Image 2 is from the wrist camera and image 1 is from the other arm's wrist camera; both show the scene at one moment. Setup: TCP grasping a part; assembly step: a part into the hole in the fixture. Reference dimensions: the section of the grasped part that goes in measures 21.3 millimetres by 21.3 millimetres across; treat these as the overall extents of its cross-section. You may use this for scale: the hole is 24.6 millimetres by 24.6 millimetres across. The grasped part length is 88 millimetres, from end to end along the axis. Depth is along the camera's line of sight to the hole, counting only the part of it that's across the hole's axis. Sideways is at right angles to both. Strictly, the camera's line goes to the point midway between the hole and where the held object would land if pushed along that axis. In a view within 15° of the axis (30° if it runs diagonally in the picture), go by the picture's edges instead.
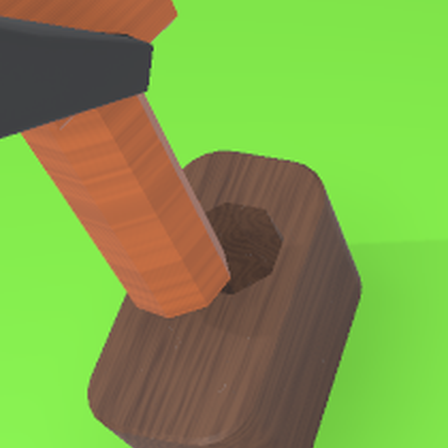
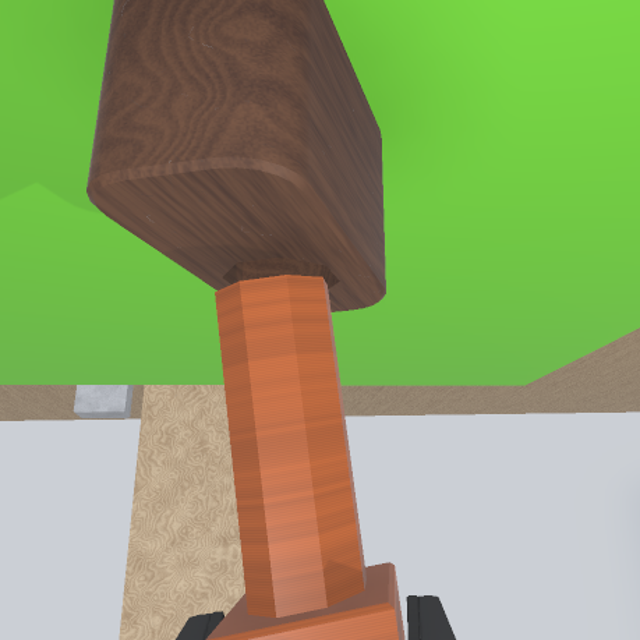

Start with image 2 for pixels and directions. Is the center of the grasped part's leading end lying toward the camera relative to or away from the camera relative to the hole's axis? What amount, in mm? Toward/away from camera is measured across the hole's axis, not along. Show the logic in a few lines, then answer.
Image 2: tip at (273, 288), hole at (282, 279)
Image 1: tip at (181, 278), hole at (229, 247)
Let g be the gap along the axis, d the offset away from image 2's camera, and s the offset to the right in image 2
s ≈ -1.8 mm
In image 2 it looks 2.0 mm out along the axis: 0.93 g + 0.36 d = 2.0
In image 1 it looks -12.8 mm across the axis (right is positive): 0.93 d - 0.38 s = -12.8
Solving: g = 7.8 mm, d = -14.5 mm
Final answer: toward, 14.5 mm
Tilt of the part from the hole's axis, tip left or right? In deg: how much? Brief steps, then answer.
Tip at (273, 288)
50 mm back along its center line: (303, 537)
If it were straight, that would be at (265, 546)
The difference has a component of 38.9 px right
At about 5.53 px/mm, that's 38.9 / 5.53 = 7.0 mm
Its rear end leans asin(7.0 / 50) = 8° that way, so its tip points left
Final answer: left, 8°
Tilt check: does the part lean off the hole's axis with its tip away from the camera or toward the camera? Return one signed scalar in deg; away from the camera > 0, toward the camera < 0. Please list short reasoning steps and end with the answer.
If it were straight, the part would be seen about 70° from end-on
It's seen about 77° from end-on
Its rear end leans 77 - 70 = 7° away from the camera, so its tip points toward the camera
Final answer: -7
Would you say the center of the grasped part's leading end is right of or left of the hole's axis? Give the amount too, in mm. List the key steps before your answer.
Tip at (273, 288), hole at (282, 279)
Gap along the axis ≈ 7.8 mm
Pushed straight in, it lands at (274, 254)
Its miss has a component of 8.4 px left
Scale that way ≈ 4.67 px/mm
Offset = 8.4 / 4.67 = 1.8 mm
Final answer: left, 1.8 mm
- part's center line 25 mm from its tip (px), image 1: (135, 200)
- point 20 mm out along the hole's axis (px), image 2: (280, 363)
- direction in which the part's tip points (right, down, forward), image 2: [-0.17, -0.97, 0.17]
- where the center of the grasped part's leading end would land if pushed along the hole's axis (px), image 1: (193, 294)
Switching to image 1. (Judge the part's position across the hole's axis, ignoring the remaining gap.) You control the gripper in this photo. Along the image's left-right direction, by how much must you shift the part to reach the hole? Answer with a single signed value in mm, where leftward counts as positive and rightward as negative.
-13.1 mm
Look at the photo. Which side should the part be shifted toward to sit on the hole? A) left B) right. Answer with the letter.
B
